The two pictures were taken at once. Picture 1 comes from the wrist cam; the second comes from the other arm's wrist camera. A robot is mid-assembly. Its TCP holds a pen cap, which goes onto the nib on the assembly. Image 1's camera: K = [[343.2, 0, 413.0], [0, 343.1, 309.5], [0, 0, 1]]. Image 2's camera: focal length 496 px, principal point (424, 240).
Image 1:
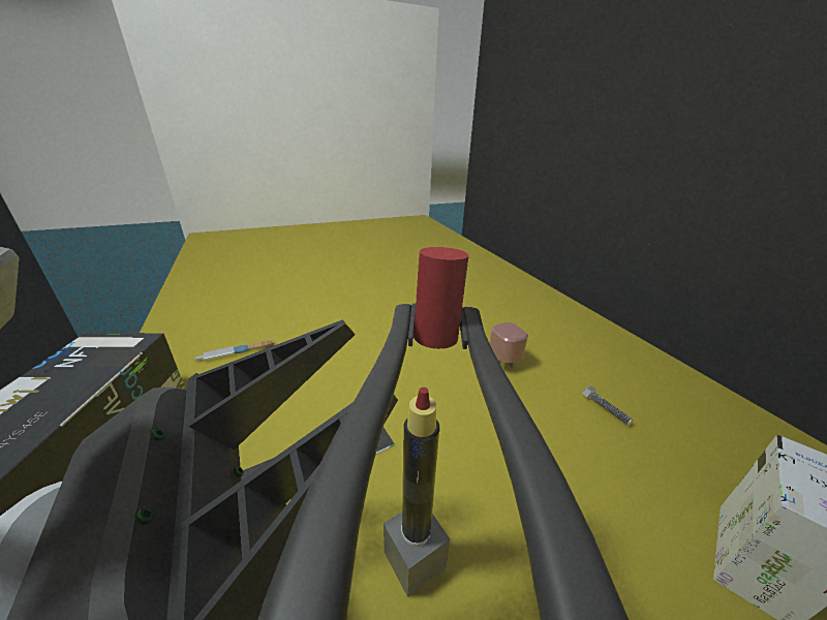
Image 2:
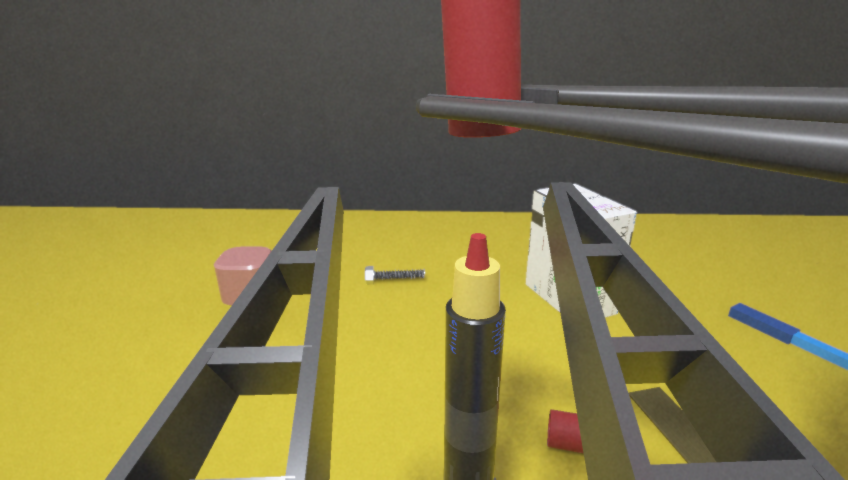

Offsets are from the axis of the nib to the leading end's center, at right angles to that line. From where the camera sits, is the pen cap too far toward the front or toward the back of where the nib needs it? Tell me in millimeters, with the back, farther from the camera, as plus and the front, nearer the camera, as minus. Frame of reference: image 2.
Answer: +3.7 mm
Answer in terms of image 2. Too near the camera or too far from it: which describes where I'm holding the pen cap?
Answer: Too far from it.
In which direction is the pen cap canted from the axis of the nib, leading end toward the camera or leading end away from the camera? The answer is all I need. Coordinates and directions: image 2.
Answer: Toward
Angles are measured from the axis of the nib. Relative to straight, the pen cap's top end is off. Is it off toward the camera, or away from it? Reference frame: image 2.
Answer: away
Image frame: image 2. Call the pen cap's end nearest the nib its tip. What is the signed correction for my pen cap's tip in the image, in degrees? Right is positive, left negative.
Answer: -4°
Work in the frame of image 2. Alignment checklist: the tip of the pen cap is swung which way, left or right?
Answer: right
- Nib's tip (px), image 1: (423, 390)
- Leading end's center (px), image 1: (435, 338)
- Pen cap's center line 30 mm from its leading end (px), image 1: (442, 264)
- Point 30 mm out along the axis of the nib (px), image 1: (426, 331)
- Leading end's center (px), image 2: (484, 131)
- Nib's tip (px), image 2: (478, 236)
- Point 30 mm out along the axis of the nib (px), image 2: (483, 119)
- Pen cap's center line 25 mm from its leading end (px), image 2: (481, 19)
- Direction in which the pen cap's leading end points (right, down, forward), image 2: [0.08, 0.93, 0.35]
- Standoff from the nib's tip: 26.3 mm
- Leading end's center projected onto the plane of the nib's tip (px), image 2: (480, 230)
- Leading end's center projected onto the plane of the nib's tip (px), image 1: (432, 389)
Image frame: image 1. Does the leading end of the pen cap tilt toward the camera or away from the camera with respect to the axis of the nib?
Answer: Toward
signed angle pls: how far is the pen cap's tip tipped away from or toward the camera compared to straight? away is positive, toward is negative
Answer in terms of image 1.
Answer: -5°
